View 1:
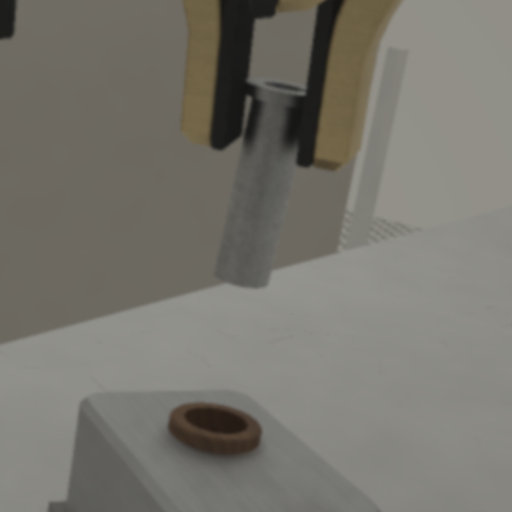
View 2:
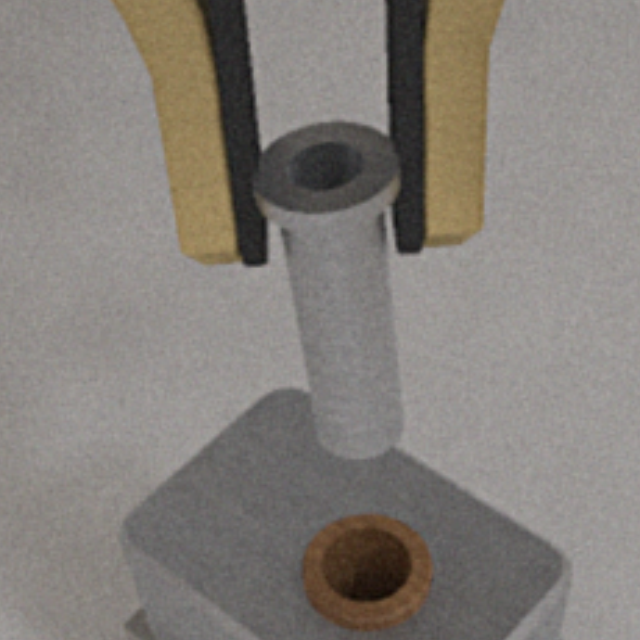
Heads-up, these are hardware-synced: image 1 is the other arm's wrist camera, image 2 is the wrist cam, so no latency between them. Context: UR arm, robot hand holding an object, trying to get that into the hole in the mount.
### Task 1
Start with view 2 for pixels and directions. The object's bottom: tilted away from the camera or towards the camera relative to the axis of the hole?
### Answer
Towards

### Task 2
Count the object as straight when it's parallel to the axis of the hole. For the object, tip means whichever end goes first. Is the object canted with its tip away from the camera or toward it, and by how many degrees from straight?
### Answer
Tip toward the camera, 2°

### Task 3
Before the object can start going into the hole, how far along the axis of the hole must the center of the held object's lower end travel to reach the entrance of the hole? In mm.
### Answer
27 mm

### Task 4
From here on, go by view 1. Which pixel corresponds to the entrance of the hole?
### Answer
[216, 420]

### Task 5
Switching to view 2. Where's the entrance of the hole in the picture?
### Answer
[366, 564]

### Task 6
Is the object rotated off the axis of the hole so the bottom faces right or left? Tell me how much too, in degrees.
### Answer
Right, 3°

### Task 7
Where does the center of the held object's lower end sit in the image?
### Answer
[360, 426]

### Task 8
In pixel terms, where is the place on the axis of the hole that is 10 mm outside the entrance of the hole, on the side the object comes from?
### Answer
[364, 517]

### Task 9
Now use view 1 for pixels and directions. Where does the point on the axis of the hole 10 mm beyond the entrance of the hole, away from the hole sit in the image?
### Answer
[225, 368]

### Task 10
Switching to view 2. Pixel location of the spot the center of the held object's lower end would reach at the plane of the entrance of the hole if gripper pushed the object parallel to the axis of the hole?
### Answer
[367, 563]

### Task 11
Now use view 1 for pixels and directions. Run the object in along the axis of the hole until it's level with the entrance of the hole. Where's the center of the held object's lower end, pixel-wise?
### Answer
[215, 420]

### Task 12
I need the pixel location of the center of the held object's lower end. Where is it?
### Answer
[241, 278]

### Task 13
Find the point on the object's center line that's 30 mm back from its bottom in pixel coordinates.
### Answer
[280, 104]
